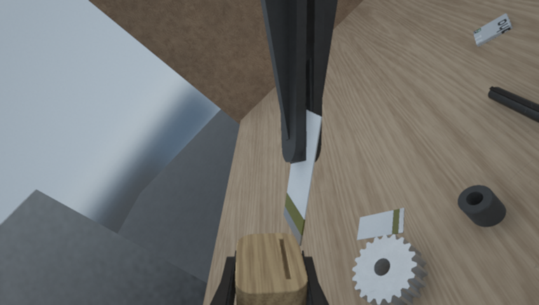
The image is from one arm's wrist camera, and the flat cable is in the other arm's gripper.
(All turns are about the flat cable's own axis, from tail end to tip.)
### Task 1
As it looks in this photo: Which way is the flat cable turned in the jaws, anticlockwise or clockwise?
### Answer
Clockwise
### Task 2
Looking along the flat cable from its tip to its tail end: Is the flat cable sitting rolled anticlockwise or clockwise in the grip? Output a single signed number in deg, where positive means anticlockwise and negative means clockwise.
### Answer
6
